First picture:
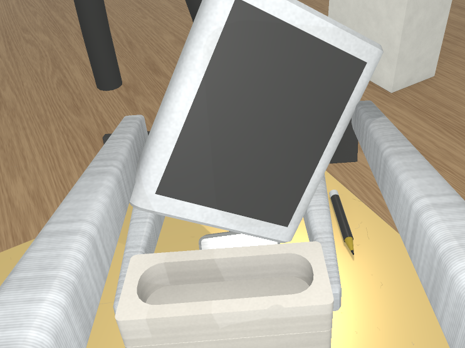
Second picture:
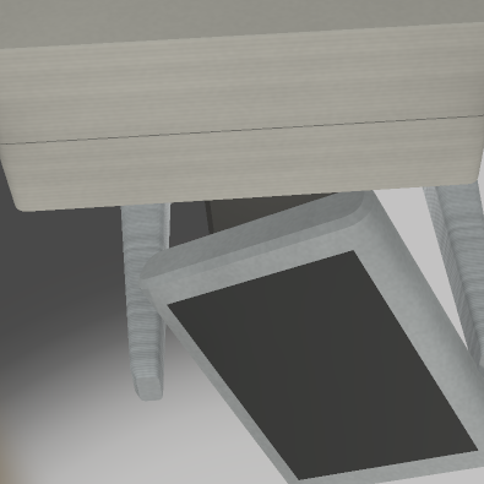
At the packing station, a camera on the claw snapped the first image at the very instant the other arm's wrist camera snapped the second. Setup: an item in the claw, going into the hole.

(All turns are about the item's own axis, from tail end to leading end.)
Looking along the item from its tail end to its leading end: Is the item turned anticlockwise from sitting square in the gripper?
yes
